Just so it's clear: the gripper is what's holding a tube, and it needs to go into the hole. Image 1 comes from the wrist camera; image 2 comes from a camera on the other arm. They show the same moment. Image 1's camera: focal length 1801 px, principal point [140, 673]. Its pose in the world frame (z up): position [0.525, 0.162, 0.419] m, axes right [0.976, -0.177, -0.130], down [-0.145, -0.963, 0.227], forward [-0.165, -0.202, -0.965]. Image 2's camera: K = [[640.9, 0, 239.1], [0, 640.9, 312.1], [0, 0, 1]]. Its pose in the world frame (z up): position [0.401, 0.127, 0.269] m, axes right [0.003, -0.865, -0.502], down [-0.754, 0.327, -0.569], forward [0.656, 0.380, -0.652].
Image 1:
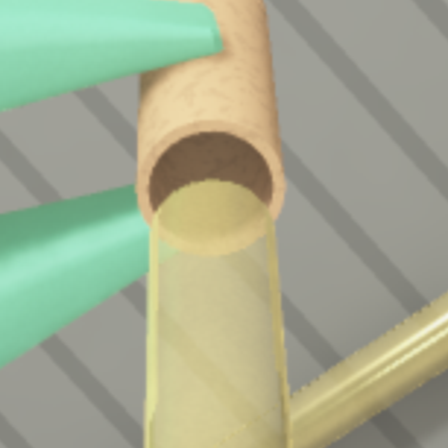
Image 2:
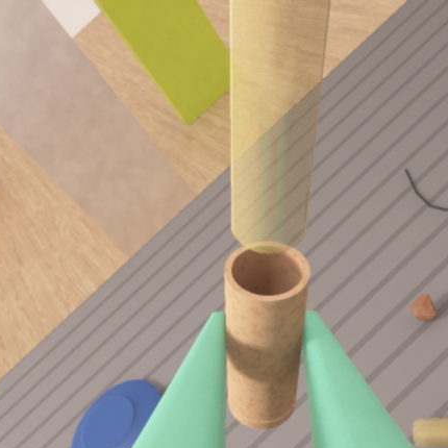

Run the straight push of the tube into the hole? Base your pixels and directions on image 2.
Yes. It's lined up and straight, so guide it straight in.
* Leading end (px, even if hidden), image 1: [212, 234]
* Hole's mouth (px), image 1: [210, 189]
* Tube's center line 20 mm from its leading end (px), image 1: [214, 319]
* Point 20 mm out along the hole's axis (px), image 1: [213, 268]
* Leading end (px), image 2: [268, 230]
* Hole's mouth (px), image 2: [267, 269]
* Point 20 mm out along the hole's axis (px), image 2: [270, 199]
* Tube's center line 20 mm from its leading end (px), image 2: [272, 150]
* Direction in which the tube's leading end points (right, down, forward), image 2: [0.00, 0.66, 0.75]
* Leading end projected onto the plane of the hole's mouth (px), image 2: [267, 269]
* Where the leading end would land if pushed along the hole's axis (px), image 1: [210, 189]
